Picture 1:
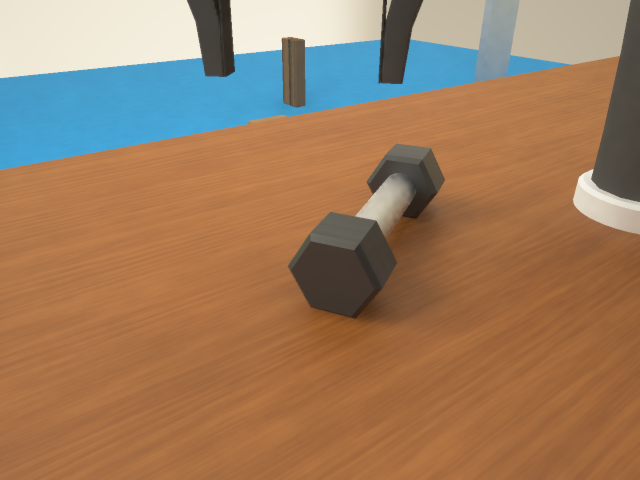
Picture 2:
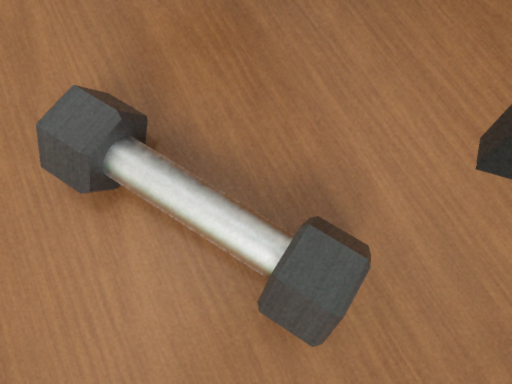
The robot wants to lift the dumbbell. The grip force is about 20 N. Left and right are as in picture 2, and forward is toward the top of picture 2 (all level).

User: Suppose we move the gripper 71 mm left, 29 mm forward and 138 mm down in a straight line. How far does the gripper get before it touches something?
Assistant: About 111 mm
